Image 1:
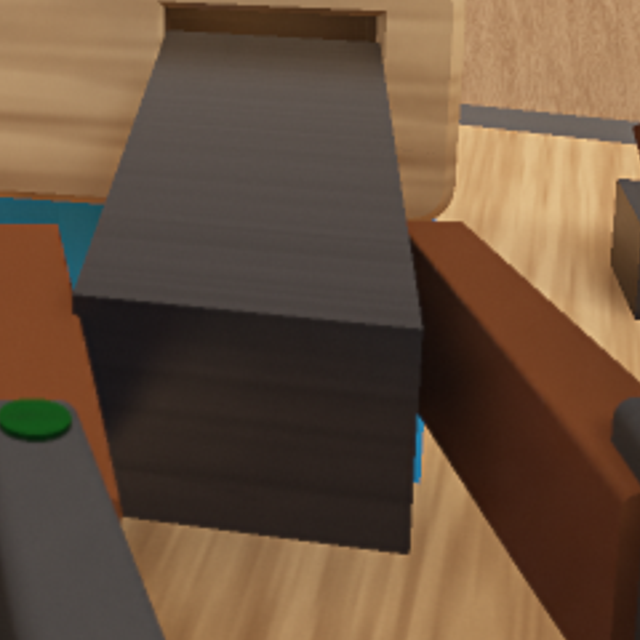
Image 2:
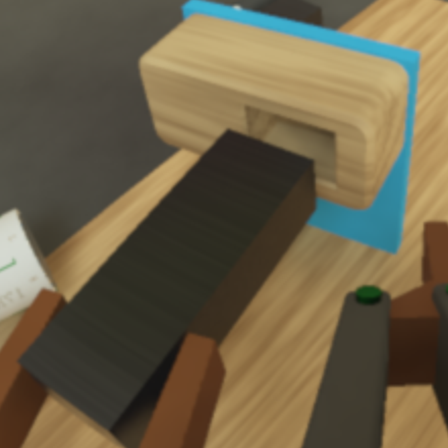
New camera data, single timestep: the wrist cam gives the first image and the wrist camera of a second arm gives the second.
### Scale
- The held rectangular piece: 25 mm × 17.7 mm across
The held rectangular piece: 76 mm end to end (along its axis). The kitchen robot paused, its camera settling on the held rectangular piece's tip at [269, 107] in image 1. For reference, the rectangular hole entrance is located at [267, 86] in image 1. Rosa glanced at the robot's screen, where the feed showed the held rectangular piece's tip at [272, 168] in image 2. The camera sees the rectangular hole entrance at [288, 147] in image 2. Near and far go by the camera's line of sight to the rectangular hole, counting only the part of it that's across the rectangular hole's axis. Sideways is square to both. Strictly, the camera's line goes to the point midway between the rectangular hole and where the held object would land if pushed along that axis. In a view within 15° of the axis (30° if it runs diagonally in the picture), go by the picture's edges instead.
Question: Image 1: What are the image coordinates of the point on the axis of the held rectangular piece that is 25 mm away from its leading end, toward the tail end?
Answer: [262, 180]
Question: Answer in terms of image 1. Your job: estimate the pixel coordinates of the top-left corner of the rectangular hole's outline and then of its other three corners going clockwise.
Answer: [164, 9], [378, 18], [371, 164], [160, 151]
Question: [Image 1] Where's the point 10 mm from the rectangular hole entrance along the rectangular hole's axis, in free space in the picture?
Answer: [268, 111]
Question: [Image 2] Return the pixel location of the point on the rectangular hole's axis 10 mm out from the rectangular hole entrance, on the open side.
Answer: [269, 172]
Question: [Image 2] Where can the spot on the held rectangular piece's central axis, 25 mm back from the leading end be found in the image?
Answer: [216, 237]
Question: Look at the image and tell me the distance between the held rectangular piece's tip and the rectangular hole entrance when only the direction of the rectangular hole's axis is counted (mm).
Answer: 8.8
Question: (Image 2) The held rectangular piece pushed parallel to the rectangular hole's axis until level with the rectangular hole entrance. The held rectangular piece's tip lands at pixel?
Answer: [288, 146]
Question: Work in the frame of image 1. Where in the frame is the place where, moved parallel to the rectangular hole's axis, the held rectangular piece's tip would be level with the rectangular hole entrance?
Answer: [268, 85]
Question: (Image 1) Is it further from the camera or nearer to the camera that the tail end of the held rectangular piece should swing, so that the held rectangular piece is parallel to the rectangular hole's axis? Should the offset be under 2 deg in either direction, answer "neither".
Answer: neither
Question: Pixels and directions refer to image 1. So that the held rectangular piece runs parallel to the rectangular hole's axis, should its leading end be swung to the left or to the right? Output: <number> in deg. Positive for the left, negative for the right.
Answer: 2
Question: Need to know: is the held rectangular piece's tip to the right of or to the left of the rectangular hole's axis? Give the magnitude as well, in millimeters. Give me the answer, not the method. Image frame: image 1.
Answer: 0.1 mm right
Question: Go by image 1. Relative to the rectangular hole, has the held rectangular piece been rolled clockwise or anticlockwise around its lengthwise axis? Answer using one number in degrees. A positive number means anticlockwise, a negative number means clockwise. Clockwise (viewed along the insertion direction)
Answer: 0
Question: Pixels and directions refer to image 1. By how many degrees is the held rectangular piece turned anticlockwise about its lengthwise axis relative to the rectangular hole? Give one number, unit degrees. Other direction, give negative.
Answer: 0
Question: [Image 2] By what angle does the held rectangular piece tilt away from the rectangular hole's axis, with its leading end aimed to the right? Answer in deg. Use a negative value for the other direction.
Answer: 2
